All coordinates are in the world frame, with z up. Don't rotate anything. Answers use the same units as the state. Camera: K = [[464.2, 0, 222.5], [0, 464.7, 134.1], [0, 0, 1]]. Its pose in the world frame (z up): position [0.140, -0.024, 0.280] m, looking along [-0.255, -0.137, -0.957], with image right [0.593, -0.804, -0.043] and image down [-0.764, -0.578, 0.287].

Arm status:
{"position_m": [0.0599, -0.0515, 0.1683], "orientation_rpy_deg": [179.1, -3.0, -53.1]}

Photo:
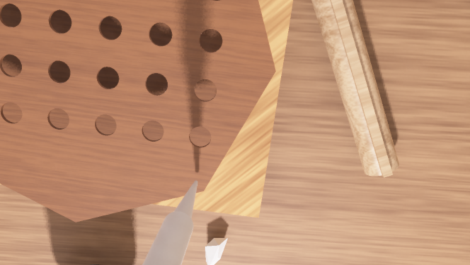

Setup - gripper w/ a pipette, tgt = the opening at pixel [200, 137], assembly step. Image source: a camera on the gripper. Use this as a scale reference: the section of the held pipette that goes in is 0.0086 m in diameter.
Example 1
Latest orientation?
[179.1, -3.0, -53.1]
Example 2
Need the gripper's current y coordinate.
-0.0515 m
